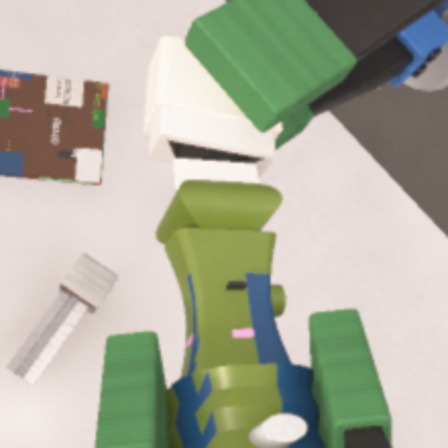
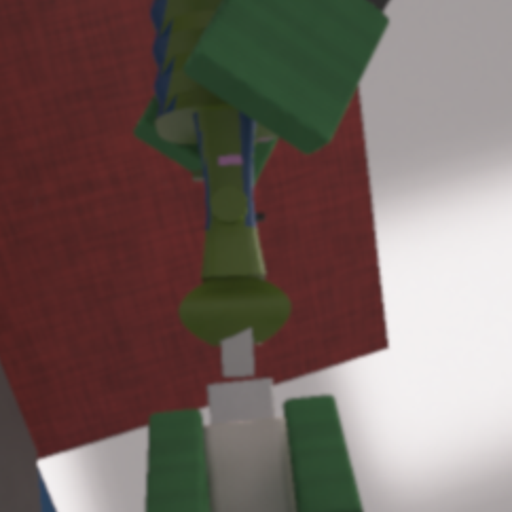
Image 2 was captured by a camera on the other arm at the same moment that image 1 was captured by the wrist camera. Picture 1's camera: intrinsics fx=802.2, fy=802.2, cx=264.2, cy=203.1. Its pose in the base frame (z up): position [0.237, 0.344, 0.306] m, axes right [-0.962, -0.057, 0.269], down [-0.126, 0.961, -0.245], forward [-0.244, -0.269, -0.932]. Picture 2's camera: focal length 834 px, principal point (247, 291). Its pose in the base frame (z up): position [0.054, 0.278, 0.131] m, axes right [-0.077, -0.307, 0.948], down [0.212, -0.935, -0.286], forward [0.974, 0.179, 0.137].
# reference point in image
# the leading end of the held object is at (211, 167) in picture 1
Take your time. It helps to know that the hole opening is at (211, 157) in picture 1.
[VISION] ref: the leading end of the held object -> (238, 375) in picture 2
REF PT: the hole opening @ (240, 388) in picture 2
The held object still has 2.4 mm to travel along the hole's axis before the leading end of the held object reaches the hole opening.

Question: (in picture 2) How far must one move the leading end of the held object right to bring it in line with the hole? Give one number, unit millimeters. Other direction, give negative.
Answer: 0.0
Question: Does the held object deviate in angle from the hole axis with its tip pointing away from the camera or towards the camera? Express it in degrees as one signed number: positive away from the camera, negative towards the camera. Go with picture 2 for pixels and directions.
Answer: 7
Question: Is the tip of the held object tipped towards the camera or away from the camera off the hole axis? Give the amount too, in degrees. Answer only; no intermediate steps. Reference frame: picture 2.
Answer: away, 7°
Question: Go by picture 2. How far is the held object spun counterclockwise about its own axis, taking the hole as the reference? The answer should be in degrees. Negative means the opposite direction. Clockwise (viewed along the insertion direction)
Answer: 0
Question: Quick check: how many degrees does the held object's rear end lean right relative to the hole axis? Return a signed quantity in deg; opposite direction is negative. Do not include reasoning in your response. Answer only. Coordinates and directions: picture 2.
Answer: 3
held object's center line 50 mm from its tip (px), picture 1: (240, 402)
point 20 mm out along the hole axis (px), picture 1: (208, 243)
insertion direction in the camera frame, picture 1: [0.00, -0.89, 0.45]
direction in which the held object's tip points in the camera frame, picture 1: [-0.14, -0.88, 0.45]
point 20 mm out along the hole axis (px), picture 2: (229, 282)
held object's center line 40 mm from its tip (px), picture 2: (227, 162)
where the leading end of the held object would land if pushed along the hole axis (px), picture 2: (240, 388)
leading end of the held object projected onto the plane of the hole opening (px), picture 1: (211, 157)
